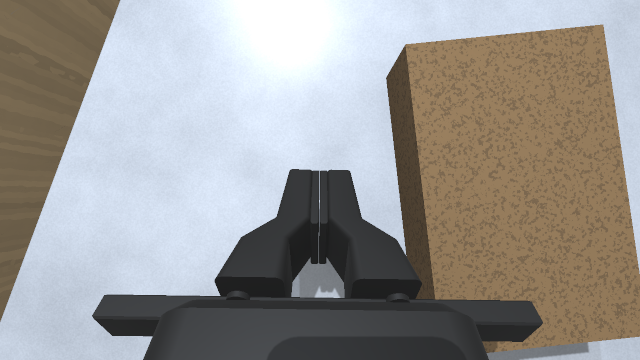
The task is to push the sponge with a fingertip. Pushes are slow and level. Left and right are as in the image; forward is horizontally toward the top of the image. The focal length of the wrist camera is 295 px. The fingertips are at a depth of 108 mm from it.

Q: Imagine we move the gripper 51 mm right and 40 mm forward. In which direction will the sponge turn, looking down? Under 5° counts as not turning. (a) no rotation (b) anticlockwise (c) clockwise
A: c

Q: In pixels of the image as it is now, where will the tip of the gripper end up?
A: (457, 84)

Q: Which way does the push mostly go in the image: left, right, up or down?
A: right

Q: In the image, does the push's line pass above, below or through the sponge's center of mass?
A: Above it

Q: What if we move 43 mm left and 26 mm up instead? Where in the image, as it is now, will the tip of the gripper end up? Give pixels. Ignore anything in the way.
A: (167, 193)

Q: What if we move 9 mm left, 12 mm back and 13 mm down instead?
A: (298, 221)

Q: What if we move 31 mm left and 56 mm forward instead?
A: (236, 41)

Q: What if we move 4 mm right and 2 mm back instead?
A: (330, 198)

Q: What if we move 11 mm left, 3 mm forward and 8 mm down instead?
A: (292, 184)

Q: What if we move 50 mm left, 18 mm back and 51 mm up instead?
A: (60, 283)
